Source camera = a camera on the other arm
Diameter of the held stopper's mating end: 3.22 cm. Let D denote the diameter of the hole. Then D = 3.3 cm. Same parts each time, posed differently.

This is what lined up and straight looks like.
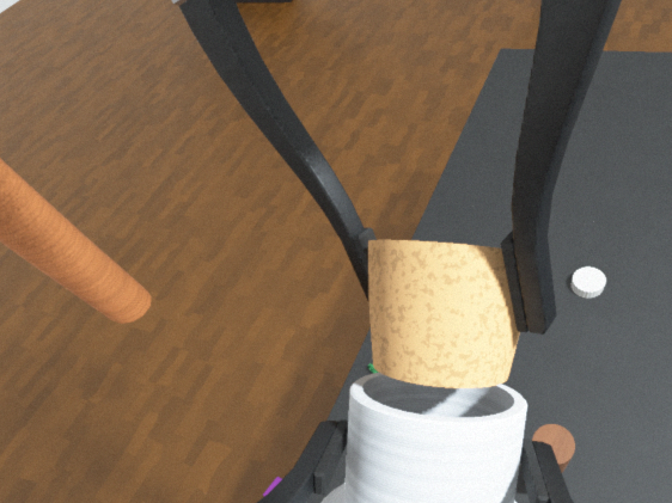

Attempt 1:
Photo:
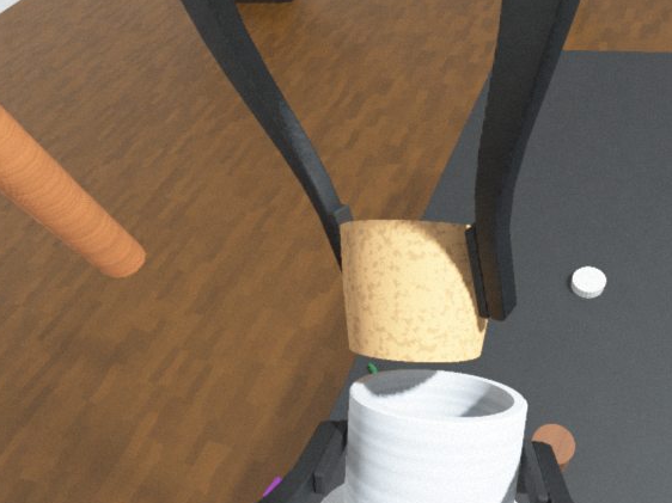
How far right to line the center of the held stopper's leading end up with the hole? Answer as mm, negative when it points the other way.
5.9

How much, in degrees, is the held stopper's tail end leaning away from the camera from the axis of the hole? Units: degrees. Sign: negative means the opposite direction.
1.4

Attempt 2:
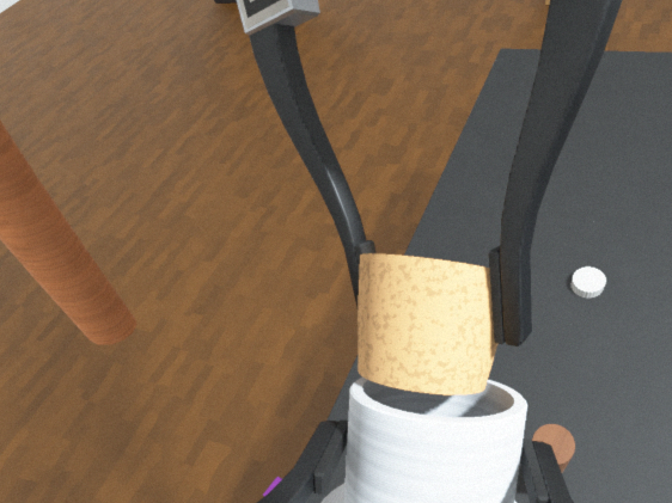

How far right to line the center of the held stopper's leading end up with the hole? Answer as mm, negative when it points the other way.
3.9

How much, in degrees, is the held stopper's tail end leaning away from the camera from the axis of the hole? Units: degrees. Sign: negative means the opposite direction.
3.7

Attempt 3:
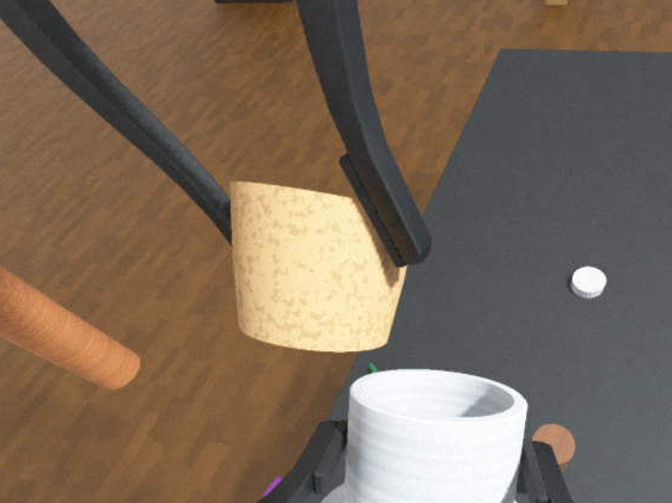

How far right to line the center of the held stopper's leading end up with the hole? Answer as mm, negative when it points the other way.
26.3

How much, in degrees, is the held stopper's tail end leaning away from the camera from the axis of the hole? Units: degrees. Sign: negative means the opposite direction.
-3.9

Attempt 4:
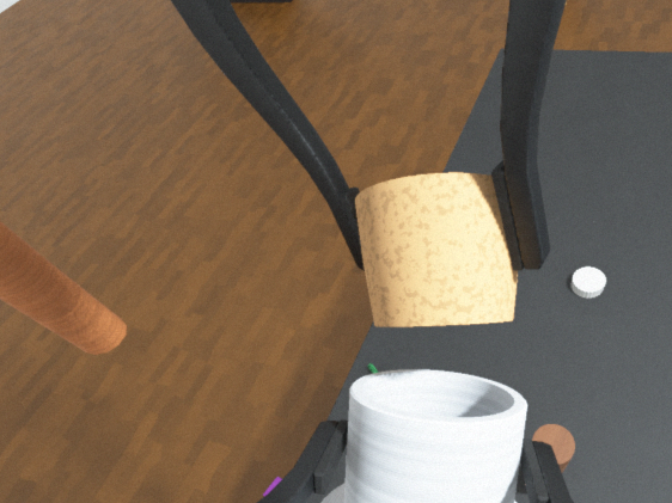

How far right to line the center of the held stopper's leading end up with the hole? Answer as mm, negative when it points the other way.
0.3

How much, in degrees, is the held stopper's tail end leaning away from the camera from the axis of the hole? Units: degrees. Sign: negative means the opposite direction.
5.1

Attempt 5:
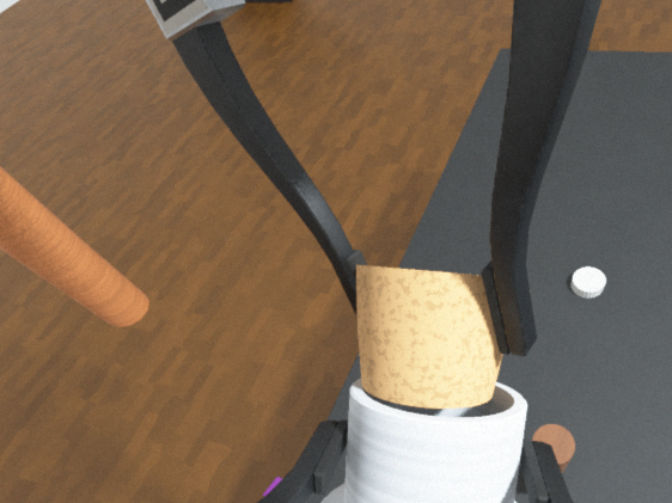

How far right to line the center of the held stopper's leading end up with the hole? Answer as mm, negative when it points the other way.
2.6

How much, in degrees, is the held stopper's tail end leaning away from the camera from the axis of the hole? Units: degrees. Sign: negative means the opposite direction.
0.0

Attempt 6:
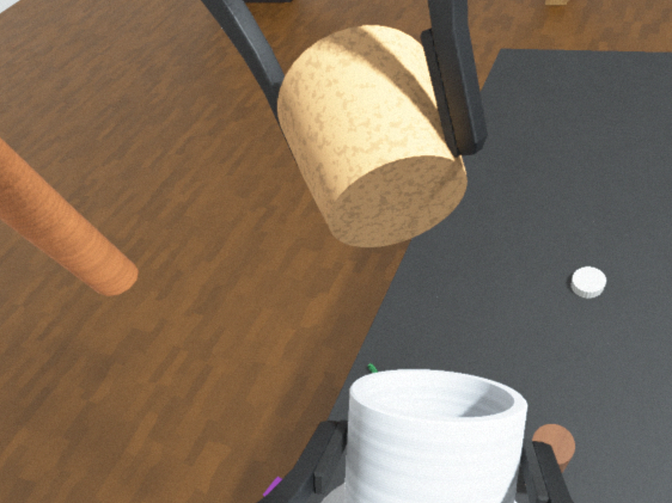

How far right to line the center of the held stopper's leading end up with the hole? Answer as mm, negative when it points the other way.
11.2

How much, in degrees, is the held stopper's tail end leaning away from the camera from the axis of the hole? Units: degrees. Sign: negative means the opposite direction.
23.6

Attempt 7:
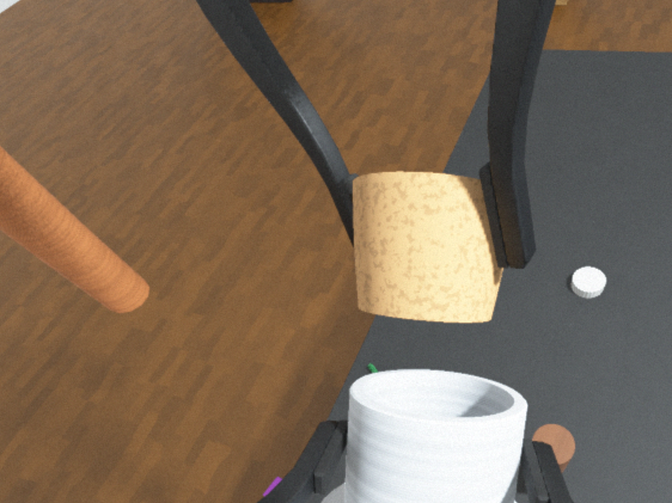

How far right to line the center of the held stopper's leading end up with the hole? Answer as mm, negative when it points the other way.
4.5

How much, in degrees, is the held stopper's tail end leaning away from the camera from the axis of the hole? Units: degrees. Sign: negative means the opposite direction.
0.0
